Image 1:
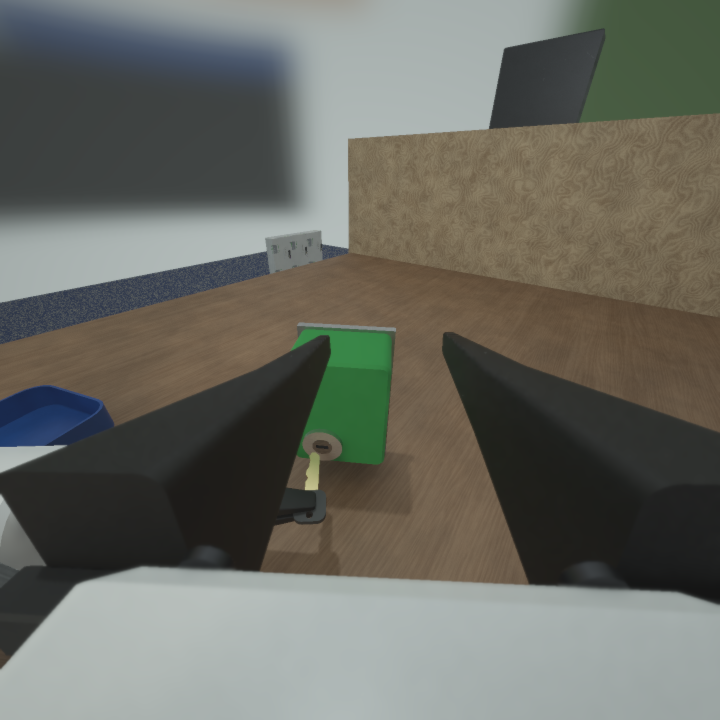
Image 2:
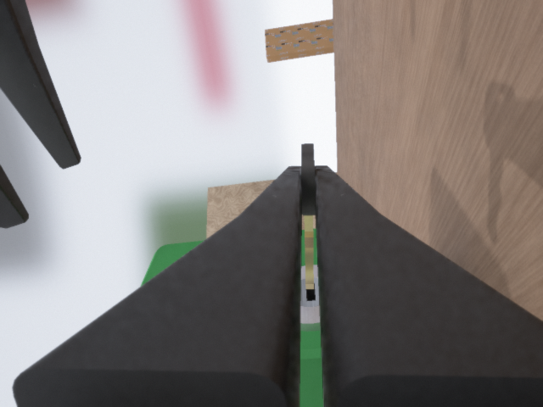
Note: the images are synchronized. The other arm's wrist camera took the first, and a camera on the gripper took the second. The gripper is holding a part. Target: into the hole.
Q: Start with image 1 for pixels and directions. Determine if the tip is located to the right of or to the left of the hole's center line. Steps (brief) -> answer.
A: Tip at (313, 453), hole at (322, 447)
Gap along the axis ≈ 6.2 mm
Pushed straight in, it lands at (316, 446)
Its miss has a component of 6.1 px left
Scale that way ≈ 1.43 px/mm
Offset = 6.1 / 1.43 = 4.3 mm
So: Left

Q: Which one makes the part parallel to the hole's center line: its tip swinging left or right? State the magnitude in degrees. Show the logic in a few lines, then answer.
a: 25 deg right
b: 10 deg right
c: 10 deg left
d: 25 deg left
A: Tip at (313, 453)
30 mm back along its center line: (311, 495)
If it were straight, that would be at (302, 492)
The difference has a component of 9.0 px right
At about 1.66 px/mm, that's 9.0 / 1.66 = 5.4 mm
Its back end leans asin(5.4 / 30) = 10° that way, so its tip points left
So: b

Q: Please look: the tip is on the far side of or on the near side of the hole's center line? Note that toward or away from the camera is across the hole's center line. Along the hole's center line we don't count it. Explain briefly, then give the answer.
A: Image 1: tip at (313, 453), hole at (322, 447)
Image 2: tip at (309, 287), hole at (310, 291)
Let g be the gap along the axis, d the offset away from image 1's camera, and s the offset to the right in image 1
s ≈ -4.3 mm
In image 1 it looks 5.5 mm out along the axis: 0.76 g + 0.66 d + 0.01 s = 5.5
In image 2 it looks -0.1 mm across the axis (right is positive): 0.96 d + 0.3 s = -0.1
Solving: g = 6.2 mm, d = 1.2 mm
So: Far side

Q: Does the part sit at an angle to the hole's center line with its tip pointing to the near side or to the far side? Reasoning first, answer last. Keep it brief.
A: If it were straight, the part would be seen about 50° from end-on
It's seen about 54° from end-on
Its back end leans 54 - 50 = 4° to the far side, so its tip points to the near side
So: Near side

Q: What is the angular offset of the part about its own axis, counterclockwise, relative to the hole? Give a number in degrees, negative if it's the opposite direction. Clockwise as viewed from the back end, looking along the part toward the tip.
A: -1
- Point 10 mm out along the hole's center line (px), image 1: (319, 458)
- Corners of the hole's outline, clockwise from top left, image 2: (305, 283), (314, 282), (315, 300), (306, 301)
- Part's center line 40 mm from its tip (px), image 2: (307, 167)
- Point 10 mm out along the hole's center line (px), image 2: (307, 269)
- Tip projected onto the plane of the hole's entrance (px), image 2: (311, 301)
